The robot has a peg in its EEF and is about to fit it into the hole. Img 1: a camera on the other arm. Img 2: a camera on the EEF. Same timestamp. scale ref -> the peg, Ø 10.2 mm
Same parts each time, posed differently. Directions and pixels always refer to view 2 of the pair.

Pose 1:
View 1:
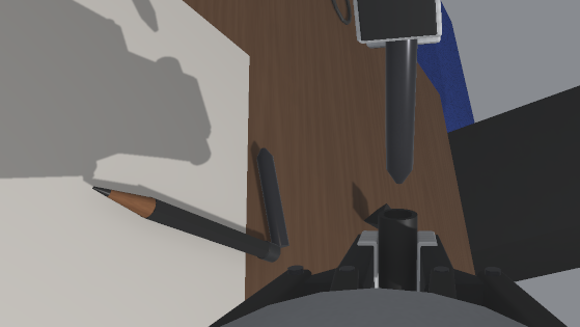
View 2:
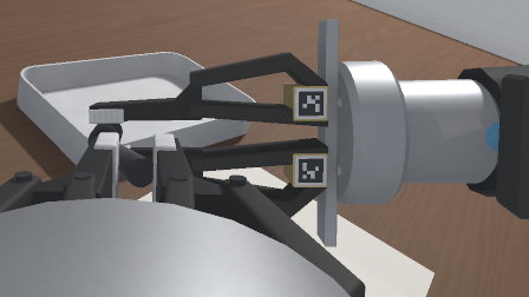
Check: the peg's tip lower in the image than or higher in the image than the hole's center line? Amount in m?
Higher, 0.0005 m
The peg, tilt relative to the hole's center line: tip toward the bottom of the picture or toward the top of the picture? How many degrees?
Down, 1°
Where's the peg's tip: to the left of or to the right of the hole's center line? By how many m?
0.0000 m

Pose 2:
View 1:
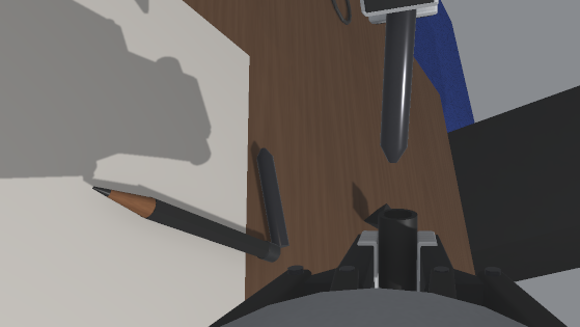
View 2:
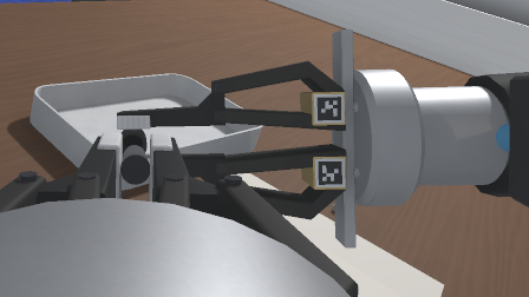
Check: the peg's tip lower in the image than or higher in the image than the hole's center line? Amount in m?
Lower, 0.0019 m
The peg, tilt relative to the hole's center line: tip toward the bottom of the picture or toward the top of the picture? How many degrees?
Down, 3°
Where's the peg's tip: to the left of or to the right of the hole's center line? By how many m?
Right, 0.0014 m

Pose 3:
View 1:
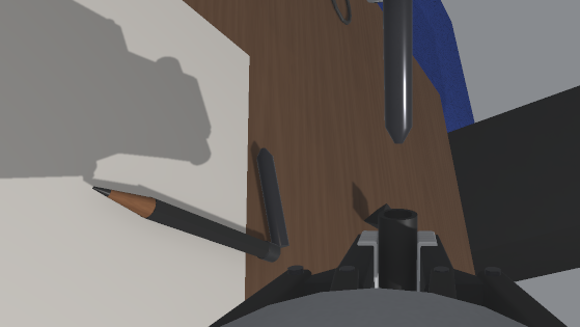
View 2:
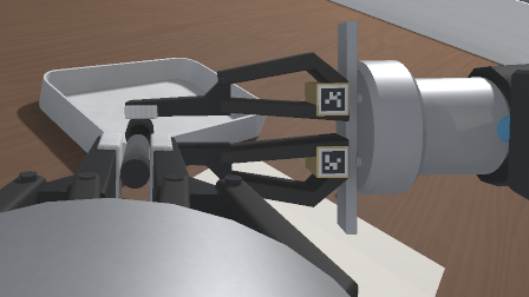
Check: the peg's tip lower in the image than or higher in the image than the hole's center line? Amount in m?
Higher, 0.0003 m
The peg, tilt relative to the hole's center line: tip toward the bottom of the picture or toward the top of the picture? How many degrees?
Up, 1°
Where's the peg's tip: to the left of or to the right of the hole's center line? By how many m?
Left, 0.0002 m
